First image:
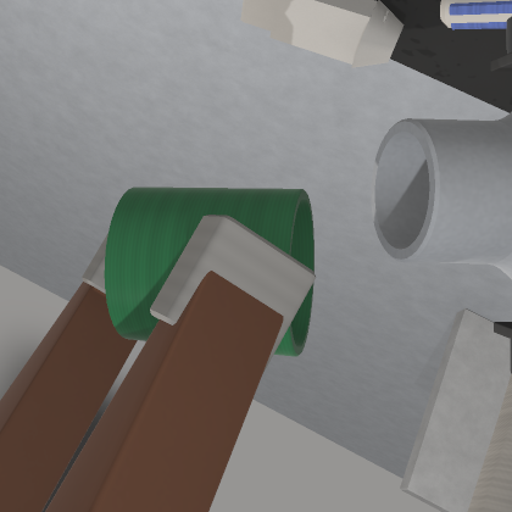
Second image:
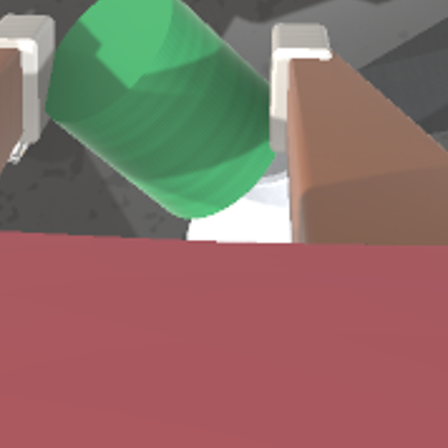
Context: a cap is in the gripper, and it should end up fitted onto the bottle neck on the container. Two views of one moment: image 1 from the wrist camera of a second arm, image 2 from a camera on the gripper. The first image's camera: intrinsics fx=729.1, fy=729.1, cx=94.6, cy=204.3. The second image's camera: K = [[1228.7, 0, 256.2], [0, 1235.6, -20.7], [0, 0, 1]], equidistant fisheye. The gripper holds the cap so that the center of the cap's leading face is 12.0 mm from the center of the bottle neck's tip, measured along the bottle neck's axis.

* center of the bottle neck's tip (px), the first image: [400, 190]
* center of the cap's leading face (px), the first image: [302, 272]
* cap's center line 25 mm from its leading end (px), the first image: [140, 262]
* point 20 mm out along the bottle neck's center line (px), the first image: [257, 187]
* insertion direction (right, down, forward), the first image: [1.00, 0.02, 0.05]
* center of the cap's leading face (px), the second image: [221, 149]
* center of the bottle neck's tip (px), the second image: [263, 137]
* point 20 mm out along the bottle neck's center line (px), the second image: [242, 51]
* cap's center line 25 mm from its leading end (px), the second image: [109, 53]
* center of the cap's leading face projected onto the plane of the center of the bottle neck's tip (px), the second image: [235, 198]
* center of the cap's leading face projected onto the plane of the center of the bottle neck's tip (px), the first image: [384, 273]

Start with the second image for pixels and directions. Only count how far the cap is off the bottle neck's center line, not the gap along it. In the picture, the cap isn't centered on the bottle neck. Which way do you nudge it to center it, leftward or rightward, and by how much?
Rightward, 7 mm

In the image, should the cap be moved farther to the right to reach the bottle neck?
Yes

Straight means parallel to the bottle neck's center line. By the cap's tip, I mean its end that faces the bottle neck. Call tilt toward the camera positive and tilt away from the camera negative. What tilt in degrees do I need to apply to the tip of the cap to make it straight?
-7°

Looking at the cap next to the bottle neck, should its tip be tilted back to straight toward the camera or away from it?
Its tip should be tilted back away from the camera.

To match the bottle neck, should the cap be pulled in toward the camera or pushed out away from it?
Pushed out

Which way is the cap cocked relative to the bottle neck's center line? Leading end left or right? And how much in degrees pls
right, 26°

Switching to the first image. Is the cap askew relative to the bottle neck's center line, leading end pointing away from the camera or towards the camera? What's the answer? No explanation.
towards
